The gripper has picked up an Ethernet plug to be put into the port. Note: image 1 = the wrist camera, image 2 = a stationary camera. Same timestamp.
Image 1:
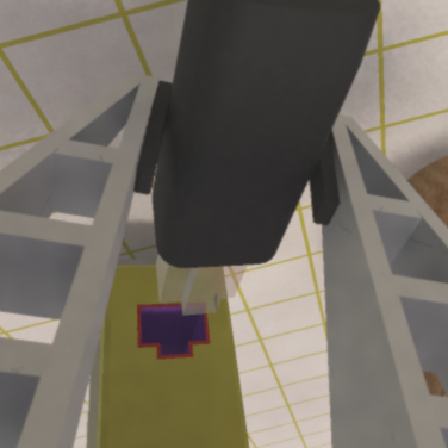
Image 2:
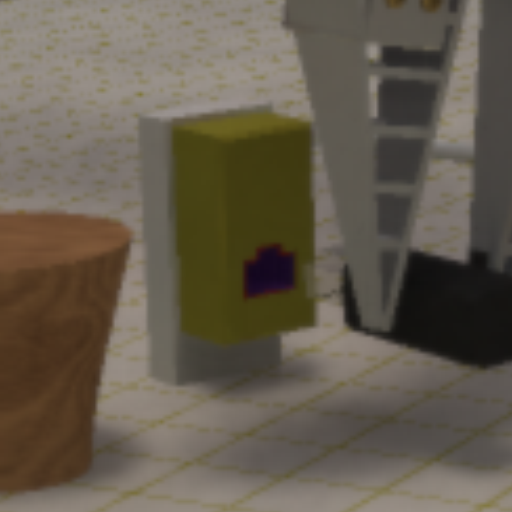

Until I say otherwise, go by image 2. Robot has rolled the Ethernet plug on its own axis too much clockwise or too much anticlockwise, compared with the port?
anticlockwise
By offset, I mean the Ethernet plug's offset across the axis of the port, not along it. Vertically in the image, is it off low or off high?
High
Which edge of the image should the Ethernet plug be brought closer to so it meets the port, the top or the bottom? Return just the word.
bottom
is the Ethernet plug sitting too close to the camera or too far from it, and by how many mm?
too close to the camera, 1.5 mm
